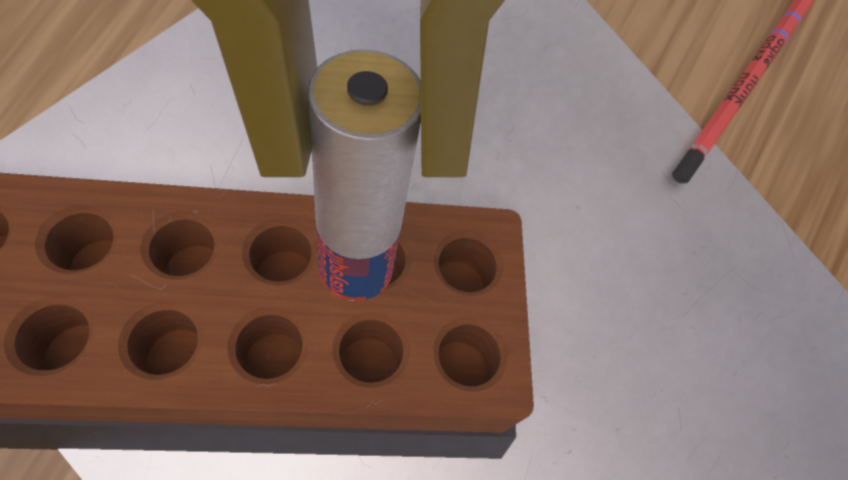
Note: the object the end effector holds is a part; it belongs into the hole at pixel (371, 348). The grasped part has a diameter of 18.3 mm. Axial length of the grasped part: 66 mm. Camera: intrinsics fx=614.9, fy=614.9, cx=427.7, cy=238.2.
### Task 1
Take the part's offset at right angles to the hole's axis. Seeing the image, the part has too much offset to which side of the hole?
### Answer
The left
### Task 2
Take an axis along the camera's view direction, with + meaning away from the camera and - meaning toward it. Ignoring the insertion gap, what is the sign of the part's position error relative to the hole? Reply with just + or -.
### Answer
+
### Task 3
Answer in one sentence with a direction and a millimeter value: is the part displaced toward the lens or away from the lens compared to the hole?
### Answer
It is displaced 9.6 mm away from the lens.
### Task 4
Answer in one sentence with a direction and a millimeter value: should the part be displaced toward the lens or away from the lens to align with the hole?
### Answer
It should be displaced 9.6 mm toward the lens.
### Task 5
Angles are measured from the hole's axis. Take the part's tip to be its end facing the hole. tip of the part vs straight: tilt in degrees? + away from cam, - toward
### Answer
-2°
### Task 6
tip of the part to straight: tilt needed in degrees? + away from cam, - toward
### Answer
+2°
